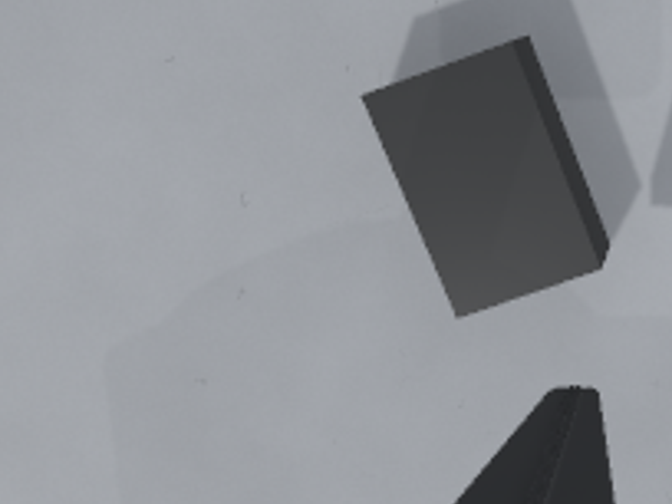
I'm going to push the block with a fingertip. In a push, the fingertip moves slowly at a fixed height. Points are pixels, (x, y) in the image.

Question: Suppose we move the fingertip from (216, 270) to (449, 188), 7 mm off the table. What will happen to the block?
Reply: It slides along with almost no turn.
